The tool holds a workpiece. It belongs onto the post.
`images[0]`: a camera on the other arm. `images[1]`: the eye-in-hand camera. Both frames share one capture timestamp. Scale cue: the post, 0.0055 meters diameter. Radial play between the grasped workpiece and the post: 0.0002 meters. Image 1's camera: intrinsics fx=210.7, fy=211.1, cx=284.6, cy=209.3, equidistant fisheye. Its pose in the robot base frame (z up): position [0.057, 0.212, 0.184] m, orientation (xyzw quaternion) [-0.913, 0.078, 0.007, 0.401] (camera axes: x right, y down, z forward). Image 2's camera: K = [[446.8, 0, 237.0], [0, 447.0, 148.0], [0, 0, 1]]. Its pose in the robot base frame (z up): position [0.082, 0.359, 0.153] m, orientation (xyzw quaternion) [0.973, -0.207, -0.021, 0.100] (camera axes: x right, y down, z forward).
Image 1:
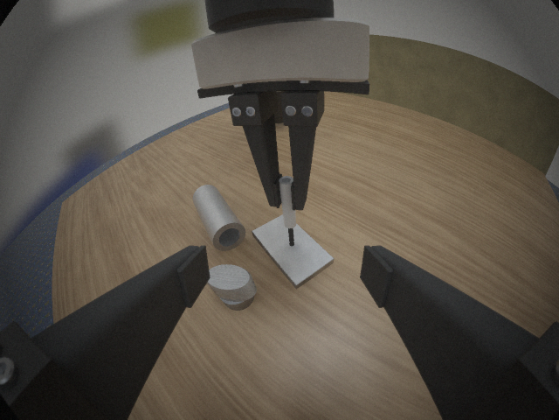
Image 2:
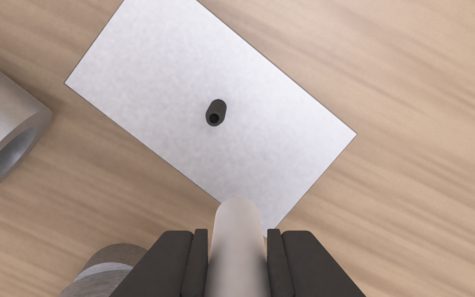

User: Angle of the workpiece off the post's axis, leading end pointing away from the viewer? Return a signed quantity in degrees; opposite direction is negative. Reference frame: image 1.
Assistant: -0.1

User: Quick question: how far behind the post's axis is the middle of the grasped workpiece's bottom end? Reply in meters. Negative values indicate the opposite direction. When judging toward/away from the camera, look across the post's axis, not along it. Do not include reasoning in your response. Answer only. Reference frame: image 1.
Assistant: -0.019

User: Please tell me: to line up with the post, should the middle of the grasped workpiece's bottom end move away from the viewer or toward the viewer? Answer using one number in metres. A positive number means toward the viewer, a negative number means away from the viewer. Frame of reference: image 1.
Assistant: -0.019
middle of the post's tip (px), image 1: (290, 227)
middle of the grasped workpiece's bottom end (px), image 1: (290, 224)
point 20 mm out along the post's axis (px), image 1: (289, 212)
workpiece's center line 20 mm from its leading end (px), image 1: (288, 205)
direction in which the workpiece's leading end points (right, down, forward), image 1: [0.08, 0.73, 0.68]
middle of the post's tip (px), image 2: (214, 118)
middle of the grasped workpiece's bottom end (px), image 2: (237, 218)
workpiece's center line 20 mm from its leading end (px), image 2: (237, 258)
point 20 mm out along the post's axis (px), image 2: (209, 131)
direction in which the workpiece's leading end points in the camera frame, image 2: [0.00, -0.20, 0.98]
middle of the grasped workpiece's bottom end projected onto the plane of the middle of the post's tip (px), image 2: (237, 185)
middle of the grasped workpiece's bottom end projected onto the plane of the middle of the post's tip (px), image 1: (291, 243)

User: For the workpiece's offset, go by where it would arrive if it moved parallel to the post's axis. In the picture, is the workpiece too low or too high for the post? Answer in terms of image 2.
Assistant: It's too low in the picture.

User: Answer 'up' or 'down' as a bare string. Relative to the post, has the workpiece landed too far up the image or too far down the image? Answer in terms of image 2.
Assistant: down
